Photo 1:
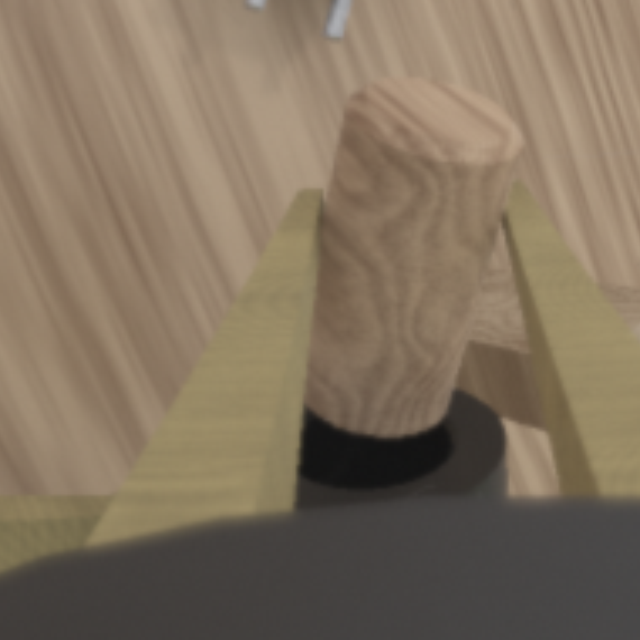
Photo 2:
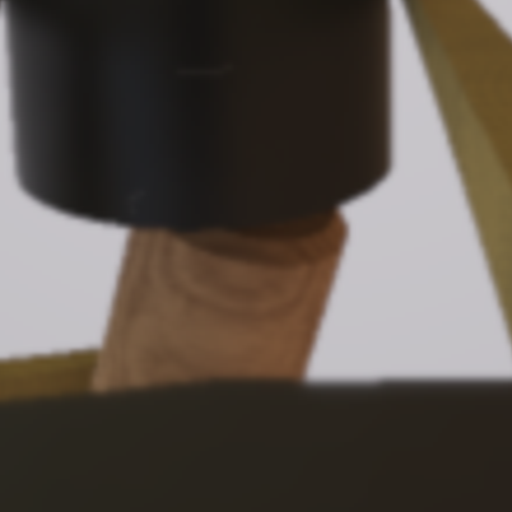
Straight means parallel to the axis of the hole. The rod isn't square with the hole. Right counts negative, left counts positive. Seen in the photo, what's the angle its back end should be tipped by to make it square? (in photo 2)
-14.5°
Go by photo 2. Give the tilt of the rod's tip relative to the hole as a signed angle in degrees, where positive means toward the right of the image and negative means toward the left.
+14.5°
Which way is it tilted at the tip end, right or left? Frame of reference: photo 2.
right
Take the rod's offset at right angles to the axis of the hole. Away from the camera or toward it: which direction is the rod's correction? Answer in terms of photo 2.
Toward the camera.
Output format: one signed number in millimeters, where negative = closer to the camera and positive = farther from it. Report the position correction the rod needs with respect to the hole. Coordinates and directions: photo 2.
-2.8
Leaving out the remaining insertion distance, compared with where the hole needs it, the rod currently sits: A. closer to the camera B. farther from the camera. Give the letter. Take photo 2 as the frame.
B
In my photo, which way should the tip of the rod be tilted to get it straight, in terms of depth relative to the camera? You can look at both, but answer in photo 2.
Away from the camera
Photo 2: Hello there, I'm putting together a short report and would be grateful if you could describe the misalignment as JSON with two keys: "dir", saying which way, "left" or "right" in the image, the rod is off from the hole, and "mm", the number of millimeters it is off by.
{"dir": "right", "mm": 4.6}
